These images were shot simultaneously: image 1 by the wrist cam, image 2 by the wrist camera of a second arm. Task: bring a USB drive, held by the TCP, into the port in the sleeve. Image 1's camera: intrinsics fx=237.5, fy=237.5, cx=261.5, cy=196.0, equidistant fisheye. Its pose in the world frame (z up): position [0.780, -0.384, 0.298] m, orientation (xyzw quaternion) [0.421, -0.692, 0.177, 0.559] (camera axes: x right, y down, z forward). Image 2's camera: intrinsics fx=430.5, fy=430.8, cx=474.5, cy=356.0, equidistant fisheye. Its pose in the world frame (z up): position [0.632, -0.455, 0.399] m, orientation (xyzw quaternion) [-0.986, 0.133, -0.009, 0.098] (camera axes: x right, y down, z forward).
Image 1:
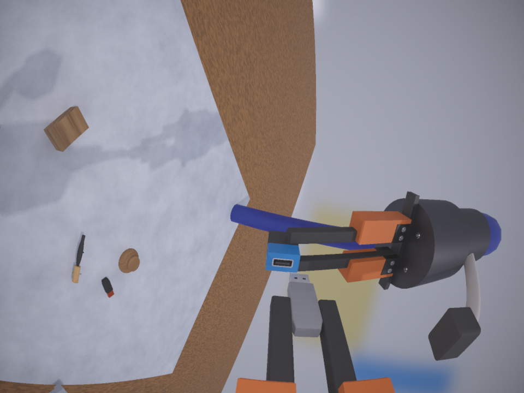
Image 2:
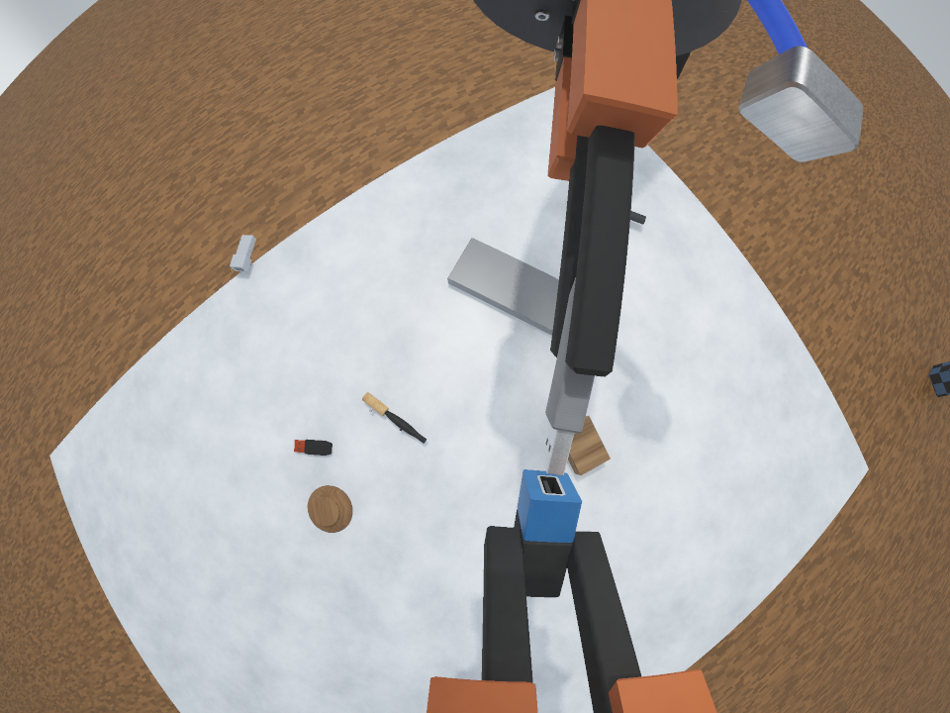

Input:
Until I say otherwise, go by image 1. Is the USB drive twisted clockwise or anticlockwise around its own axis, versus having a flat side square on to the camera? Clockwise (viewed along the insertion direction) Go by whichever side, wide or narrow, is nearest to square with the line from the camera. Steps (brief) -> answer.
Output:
Across its tip, its midline runs from (289, 275) to (307, 277)
Square to the camera, that would run from (289, 278) to (307, 274)
So it's rolled about 18° clockwise
Final answer: Clockwise

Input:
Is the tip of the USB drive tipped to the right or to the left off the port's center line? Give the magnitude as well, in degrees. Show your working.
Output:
Tip at (298, 276)
50 mm back along its center line: (307, 332)
If it were straight, that would be at (305, 336)
The difference has a component of 2.3 px to the right
At about 2.12 px/mm, that's 2.3 / 2.12 = 1.1 mm
Its rear end leans asin(1.1 / 50) = 1° that way, so its tip points to the left
Final answer: 1° left

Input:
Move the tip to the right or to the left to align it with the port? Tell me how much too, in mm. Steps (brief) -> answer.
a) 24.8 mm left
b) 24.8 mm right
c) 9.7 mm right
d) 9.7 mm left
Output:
Tip at (298, 276), port at (282, 262)
Gap along the axis ≈ 9.8 mm
Pushed straight in, it lands at (297, 267)
Its miss has a component of 14.3 px to the right
Scale that way ≈ 1.48 px/mm
Offset = 14.3 / 1.48 = 9.7 mm
Final answer: d

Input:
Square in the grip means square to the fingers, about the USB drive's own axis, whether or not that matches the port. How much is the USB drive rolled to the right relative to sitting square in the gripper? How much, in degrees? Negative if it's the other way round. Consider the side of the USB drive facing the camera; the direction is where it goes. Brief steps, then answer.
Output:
Across its tip, its midline runs from (289, 275) to (307, 277)
Square in the fingers, that would run from (289, 275) to (307, 277)
So it's rolled about 0°
Final answer: 0

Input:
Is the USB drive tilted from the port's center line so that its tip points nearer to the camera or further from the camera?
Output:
Further

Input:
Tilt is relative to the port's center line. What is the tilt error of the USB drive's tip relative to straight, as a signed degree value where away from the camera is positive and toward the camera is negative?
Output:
+4°

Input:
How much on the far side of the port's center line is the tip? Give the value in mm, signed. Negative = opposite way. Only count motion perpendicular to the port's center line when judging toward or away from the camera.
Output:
5.2

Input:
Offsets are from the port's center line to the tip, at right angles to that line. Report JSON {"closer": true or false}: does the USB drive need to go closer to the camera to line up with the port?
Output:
{"closer": true}
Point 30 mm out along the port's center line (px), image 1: (283, 291)
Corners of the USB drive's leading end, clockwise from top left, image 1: (289, 272), (308, 274), (306, 280), (288, 278)
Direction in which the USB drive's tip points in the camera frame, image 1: [0.05, -0.24, 0.97]
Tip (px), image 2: (551, 466)
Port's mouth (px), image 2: (550, 485)
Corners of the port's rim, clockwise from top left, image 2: (539, 476), (555, 477), (562, 494), (545, 493)
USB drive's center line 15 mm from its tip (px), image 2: (564, 412)
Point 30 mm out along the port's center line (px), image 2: (567, 385)
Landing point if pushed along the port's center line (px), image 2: (545, 499)

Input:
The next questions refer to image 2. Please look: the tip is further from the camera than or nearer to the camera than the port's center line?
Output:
Nearer

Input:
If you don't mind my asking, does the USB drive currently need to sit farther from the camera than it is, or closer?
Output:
farther
